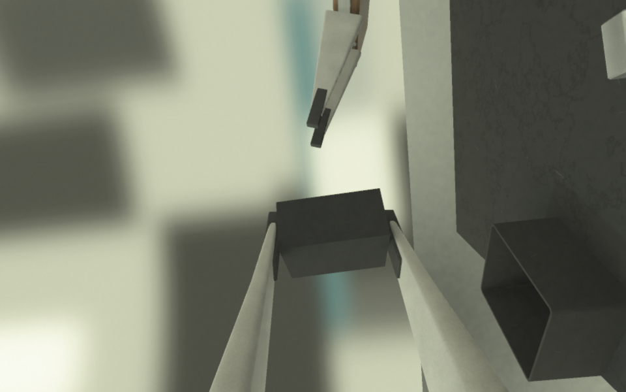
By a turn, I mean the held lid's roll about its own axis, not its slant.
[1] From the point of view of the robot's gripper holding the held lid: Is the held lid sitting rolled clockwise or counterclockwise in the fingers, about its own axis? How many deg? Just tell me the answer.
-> counterclockwise, 6°
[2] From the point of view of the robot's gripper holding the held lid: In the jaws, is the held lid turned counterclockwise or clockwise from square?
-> counterclockwise
